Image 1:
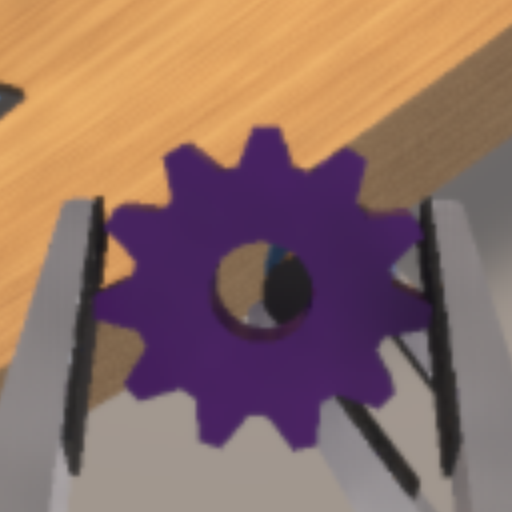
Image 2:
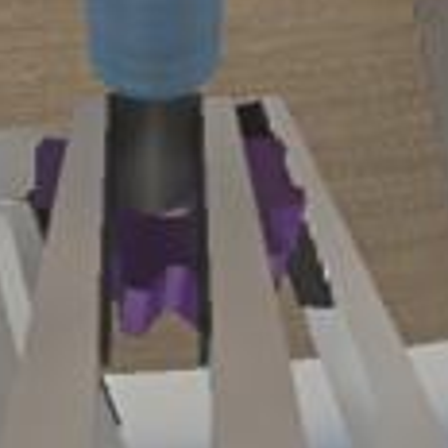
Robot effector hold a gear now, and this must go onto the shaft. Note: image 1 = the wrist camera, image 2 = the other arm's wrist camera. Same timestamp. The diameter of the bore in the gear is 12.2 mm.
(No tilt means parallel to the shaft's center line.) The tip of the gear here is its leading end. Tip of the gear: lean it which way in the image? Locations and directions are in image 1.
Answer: Right
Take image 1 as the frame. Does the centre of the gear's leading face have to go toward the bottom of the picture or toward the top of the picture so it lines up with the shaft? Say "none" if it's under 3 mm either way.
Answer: none
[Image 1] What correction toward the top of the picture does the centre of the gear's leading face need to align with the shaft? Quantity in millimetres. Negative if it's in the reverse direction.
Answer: -2.4
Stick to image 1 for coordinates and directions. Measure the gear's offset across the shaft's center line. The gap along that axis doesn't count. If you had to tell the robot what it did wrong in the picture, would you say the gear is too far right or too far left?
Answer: I'd say it's too far left.
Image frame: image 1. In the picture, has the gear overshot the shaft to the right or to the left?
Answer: It has overshot to the left.
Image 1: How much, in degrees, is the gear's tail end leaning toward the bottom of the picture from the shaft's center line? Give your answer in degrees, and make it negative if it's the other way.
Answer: 0
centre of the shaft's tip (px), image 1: [300, 293]
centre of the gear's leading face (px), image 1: [265, 280]
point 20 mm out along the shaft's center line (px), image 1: [281, 319]
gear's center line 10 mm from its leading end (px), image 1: [261, 292]
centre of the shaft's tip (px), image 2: [154, 186]
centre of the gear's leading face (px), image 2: [167, 184]
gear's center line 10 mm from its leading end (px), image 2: [161, 228]
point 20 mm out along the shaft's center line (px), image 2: [154, 268]
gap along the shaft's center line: 4.7 mm
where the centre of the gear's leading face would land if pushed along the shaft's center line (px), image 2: [167, 163]
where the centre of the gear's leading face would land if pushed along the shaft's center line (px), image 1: [270, 276]
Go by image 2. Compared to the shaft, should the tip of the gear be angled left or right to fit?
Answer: Left.
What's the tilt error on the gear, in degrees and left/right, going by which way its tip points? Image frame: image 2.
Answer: 4° right
